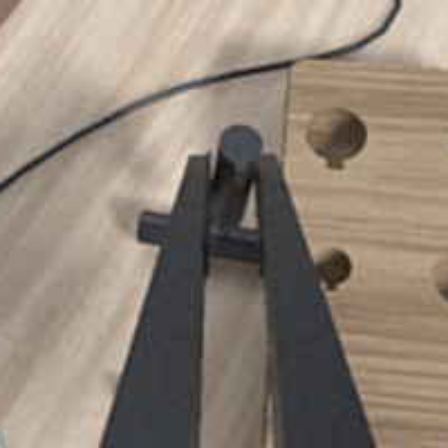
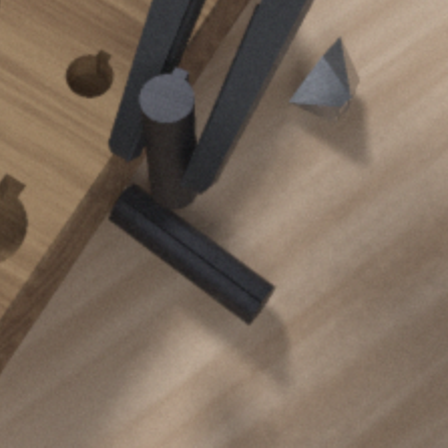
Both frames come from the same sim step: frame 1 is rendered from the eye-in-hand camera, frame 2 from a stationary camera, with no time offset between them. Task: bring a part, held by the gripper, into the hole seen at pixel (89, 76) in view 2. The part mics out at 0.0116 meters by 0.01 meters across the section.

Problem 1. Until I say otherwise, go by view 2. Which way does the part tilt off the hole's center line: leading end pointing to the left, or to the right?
Right

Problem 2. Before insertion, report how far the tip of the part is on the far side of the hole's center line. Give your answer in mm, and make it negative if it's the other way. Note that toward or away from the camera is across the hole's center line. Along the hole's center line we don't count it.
-24

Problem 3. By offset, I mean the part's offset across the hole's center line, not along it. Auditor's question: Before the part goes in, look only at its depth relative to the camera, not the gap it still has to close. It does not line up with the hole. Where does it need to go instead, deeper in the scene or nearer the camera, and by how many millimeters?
Deeper in the scene, 24 mm

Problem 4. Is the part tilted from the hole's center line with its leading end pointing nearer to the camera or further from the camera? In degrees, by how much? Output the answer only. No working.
3° nearer

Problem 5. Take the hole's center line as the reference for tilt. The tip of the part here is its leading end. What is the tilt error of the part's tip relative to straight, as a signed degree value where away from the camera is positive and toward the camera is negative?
-3°

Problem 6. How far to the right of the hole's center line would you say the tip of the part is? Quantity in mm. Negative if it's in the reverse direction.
19

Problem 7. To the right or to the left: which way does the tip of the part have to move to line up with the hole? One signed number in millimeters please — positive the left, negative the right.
19

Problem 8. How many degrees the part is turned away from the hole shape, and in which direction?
6° counterclockwise

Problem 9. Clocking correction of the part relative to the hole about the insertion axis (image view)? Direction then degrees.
CW 6 deg

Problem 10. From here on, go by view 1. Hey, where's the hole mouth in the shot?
[331, 265]

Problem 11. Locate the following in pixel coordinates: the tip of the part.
[225, 213]

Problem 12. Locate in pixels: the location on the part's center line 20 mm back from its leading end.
[233, 178]

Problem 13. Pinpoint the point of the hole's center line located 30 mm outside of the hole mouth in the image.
[346, 215]

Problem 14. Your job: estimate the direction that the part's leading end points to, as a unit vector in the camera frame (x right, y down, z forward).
[-0.09, 0.47, 0.88]

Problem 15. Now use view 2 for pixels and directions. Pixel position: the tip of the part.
[174, 187]

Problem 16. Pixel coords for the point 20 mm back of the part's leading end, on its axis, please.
[170, 142]

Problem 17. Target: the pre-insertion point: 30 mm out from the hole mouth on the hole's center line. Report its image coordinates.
[89, 8]

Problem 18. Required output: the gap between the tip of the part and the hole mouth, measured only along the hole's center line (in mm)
1

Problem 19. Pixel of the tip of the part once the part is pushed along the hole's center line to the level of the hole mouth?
[174, 188]

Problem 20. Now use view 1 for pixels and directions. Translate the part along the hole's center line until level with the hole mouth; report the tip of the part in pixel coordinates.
[225, 214]

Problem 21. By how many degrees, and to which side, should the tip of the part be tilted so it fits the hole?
6° to the right

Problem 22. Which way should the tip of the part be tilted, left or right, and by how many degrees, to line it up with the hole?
Right, 6 degrees
